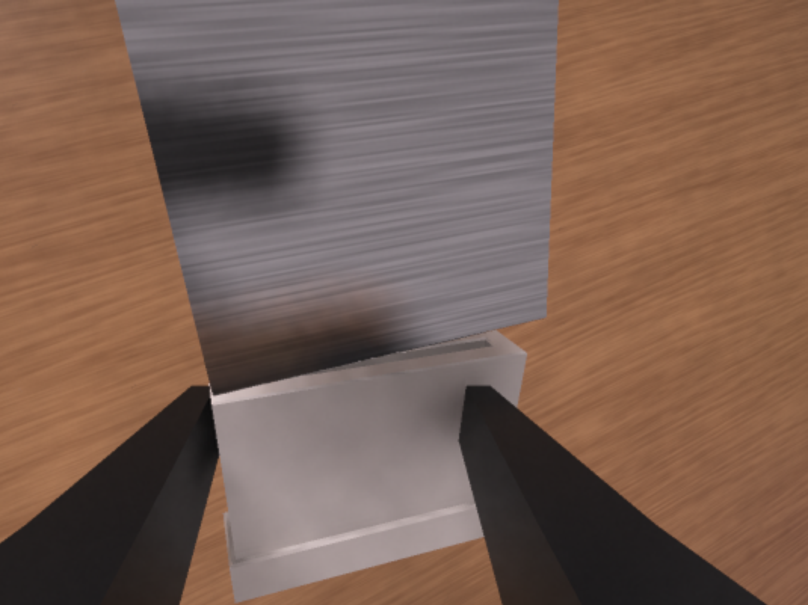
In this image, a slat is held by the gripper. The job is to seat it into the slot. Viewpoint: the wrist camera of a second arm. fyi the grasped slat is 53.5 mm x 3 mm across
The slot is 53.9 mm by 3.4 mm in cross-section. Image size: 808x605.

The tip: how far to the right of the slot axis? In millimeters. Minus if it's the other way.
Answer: +3
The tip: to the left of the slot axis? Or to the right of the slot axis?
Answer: right
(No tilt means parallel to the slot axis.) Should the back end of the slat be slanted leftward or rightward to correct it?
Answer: It should be slanted rightward.
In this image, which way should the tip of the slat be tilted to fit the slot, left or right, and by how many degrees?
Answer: Left, 6.9 degrees
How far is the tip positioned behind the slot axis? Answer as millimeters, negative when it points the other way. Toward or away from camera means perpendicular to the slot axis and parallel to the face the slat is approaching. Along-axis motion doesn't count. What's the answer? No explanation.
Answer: -20
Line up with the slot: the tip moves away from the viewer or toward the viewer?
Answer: away
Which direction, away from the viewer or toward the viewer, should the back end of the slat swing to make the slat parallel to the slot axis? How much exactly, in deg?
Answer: toward, 4.8°
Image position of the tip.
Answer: [389, 351]
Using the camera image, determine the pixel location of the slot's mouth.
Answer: [371, 359]
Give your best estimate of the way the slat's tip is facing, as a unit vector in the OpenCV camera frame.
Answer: [0.12, 0.92, 0.38]
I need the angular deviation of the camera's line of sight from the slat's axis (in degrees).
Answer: 67.0°
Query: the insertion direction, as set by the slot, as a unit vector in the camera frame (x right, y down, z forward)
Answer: [0.01, 0.89, 0.46]
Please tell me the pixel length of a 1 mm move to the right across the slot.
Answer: 5.0
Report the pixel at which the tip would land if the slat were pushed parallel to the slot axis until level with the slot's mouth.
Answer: [386, 419]
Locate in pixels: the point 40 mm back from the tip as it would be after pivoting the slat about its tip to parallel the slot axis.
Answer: [402, 43]
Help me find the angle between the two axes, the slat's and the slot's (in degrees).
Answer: 8.4°
